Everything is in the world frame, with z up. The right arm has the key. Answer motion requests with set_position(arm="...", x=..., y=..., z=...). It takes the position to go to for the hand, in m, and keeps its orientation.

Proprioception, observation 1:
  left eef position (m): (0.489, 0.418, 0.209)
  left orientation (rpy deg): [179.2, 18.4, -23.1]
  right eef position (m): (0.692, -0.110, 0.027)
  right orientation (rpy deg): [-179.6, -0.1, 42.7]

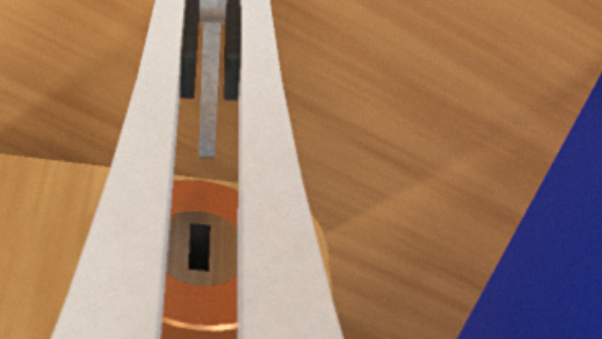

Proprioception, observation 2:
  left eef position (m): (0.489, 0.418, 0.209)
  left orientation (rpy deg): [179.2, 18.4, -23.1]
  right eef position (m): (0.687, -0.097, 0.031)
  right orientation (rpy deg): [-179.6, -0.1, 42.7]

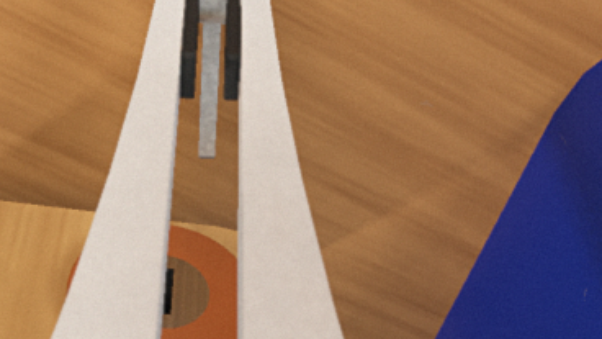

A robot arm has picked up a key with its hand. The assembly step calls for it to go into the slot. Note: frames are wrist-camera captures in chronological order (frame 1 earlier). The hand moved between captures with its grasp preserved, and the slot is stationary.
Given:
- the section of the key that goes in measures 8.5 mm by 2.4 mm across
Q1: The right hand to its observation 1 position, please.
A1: set_position(arm="right", x=0.692, y=-0.110, z=0.027)

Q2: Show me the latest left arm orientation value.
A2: [179.2, 18.4, -23.1]

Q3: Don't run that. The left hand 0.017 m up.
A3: set_position(arm="left", x=0.489, y=0.418, z=0.226)
